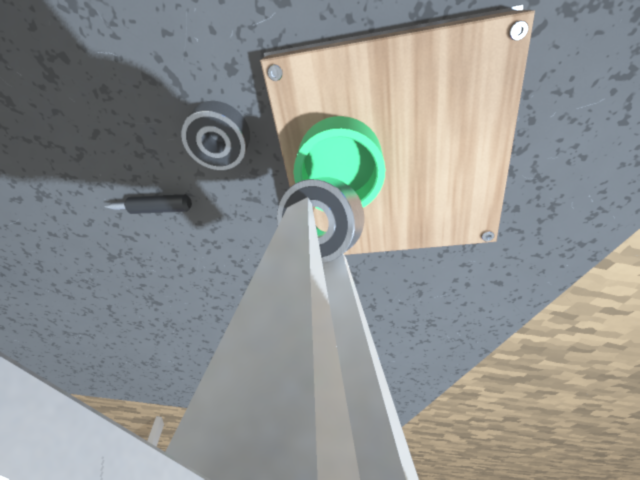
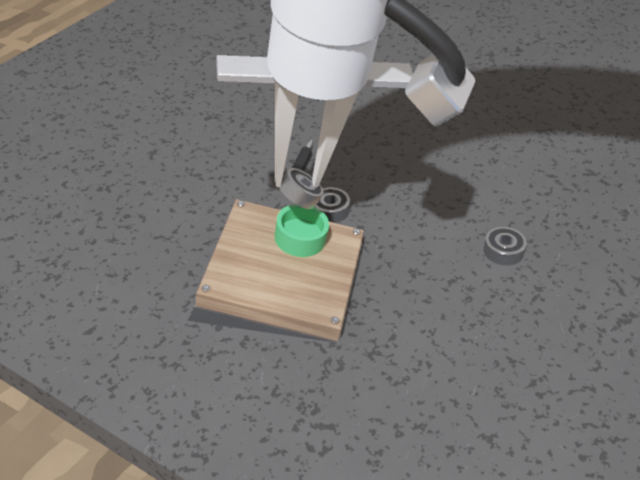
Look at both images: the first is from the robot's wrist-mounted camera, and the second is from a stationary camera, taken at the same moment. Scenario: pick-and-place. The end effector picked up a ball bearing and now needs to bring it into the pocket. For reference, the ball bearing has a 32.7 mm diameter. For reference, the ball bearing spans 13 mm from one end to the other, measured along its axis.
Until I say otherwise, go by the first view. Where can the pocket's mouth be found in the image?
(338, 174)
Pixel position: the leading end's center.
(326, 217)
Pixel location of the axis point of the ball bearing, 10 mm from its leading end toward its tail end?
(316, 221)
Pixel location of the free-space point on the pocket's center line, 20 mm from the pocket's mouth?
(338, 195)
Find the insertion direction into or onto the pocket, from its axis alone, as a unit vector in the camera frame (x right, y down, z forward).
[0.07, -0.59, 0.81]
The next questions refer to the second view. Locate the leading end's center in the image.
(296, 194)
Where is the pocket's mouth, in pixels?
(302, 221)
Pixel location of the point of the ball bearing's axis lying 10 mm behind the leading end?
(303, 184)
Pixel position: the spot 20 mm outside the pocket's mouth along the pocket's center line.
(306, 202)
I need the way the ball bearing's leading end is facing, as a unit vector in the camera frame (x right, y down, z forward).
[-0.55, 0.72, 0.42]
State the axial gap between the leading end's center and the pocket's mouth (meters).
0.021 m
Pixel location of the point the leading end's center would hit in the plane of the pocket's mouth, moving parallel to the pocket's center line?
(293, 214)
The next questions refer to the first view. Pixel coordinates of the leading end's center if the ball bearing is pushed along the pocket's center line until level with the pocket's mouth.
(328, 193)
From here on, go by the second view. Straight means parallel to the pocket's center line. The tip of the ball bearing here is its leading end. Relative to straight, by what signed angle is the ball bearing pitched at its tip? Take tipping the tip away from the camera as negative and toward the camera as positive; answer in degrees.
+16°
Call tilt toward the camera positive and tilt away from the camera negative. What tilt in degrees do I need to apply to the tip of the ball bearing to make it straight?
-16°
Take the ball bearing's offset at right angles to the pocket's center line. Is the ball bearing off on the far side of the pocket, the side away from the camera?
Yes
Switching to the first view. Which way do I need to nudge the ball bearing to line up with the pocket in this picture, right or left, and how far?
Right, 4 mm
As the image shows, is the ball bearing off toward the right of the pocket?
No
